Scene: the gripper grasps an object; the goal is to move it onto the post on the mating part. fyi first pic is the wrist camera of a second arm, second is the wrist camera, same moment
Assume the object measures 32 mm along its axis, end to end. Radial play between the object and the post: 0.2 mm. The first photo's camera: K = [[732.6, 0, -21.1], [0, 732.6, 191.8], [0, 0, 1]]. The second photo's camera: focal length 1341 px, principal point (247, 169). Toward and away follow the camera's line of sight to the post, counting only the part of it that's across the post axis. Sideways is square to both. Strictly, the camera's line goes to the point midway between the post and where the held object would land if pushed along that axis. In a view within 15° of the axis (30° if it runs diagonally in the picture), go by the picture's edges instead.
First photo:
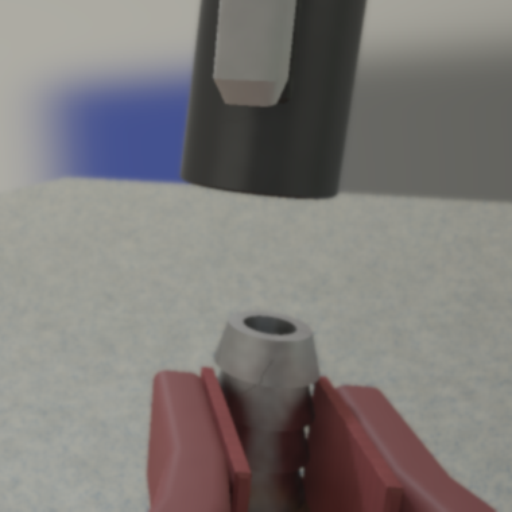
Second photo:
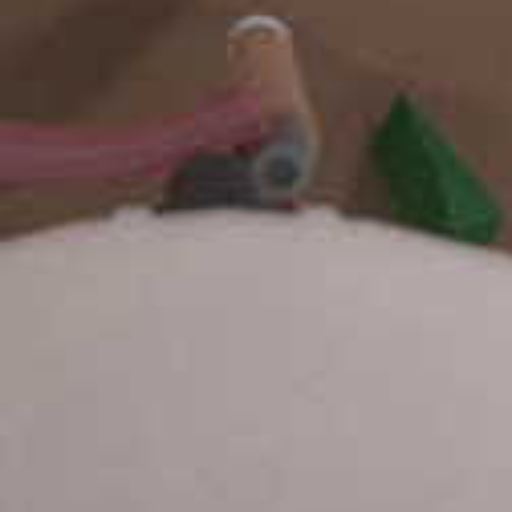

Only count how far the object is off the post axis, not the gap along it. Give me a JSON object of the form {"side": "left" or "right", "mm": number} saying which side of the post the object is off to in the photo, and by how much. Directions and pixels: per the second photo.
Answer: {"side": "left", "mm": 10}
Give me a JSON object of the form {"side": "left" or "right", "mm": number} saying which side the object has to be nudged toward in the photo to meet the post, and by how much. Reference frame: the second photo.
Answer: {"side": "right", "mm": 10}
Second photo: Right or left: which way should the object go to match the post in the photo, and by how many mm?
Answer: Right, 10 mm
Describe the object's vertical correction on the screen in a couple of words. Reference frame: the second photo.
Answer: Move it down
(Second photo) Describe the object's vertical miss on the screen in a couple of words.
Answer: Too far up
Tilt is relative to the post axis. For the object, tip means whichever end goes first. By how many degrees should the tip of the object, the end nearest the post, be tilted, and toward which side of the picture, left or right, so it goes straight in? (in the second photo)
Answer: 5° to the right
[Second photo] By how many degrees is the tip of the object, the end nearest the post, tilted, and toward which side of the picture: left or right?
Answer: 5° to the left
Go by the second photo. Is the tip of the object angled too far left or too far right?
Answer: Too far left
